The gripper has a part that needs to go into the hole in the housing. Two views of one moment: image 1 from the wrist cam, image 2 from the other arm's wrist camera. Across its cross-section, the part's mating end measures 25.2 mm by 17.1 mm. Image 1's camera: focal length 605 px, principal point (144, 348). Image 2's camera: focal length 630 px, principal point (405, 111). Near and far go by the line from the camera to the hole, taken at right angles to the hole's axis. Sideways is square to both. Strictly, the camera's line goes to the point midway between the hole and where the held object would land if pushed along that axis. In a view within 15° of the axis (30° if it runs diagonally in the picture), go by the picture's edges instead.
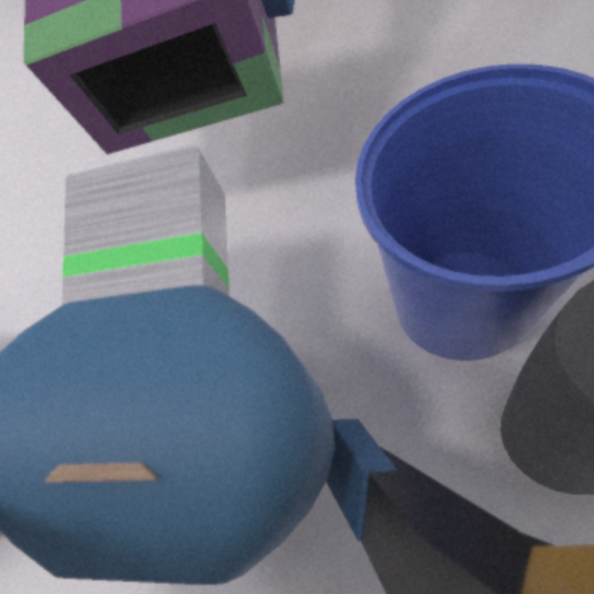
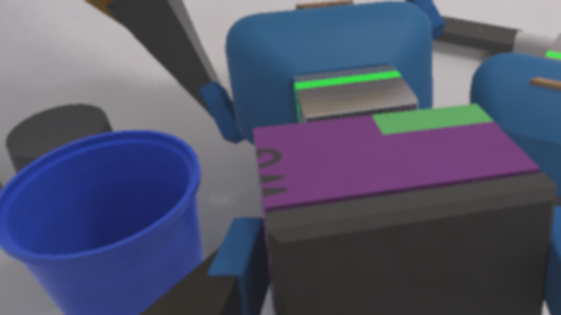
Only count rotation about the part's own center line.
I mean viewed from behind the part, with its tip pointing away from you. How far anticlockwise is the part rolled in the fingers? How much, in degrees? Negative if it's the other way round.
22
